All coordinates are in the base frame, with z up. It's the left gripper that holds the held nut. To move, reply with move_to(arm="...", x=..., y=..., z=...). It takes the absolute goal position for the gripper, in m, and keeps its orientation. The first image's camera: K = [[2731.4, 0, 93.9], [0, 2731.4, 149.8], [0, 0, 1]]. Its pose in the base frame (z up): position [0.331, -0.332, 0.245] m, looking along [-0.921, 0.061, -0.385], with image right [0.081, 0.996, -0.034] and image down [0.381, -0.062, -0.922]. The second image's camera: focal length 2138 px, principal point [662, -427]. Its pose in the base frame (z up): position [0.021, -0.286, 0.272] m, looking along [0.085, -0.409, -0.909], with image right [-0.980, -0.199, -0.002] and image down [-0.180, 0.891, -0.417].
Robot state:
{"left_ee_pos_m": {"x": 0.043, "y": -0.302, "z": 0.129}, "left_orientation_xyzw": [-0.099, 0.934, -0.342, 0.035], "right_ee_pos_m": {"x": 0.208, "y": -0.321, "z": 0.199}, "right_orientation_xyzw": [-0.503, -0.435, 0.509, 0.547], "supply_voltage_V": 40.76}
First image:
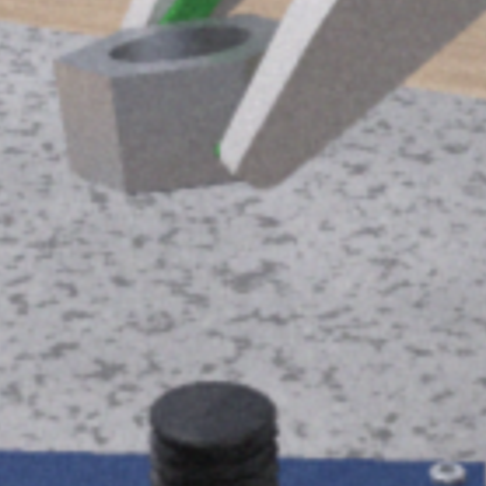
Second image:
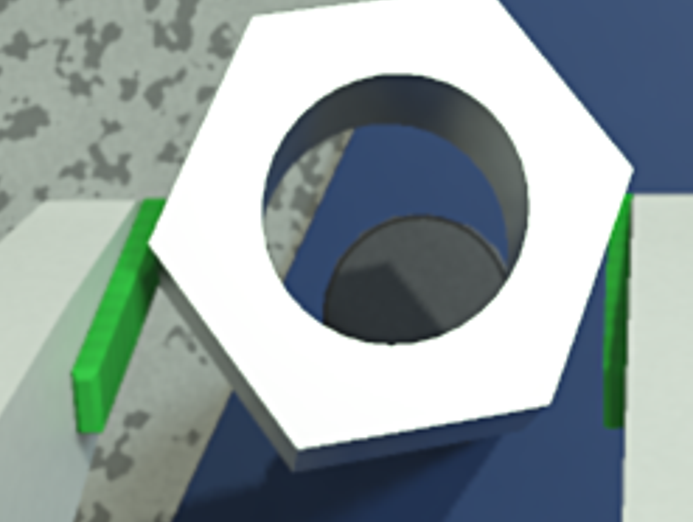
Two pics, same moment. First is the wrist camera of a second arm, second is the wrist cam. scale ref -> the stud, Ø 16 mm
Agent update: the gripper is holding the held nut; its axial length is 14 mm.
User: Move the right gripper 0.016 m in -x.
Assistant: move_to(arm="right", x=0.192, y=-0.321, z=0.199)

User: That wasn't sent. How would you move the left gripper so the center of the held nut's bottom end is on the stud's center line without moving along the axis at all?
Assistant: move_to(arm="left", x=0.044, y=-0.301, z=0.129)
